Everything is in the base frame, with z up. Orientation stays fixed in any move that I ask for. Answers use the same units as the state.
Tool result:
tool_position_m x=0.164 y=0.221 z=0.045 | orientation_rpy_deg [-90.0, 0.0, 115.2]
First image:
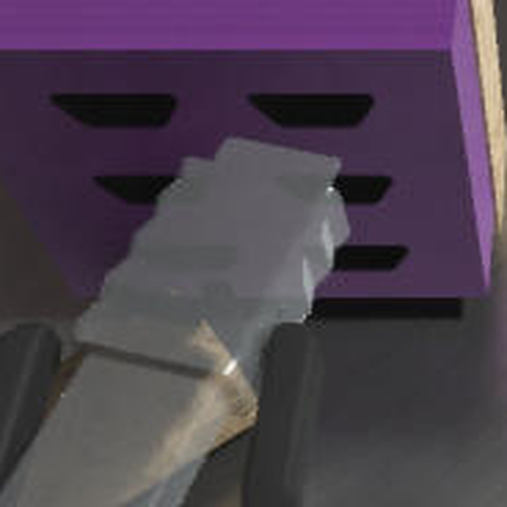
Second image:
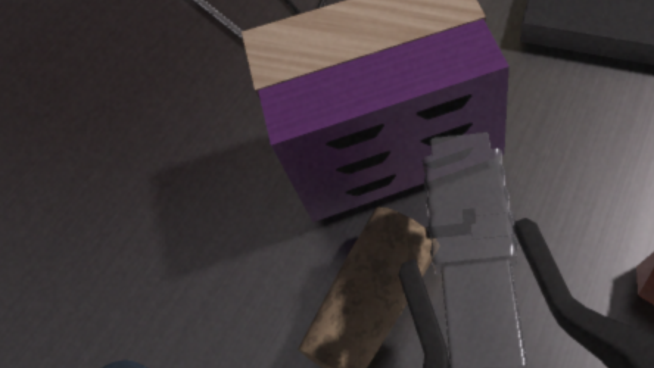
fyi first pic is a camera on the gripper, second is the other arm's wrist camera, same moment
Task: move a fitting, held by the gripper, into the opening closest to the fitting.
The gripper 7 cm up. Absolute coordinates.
x=0.164 y=0.221 z=0.115
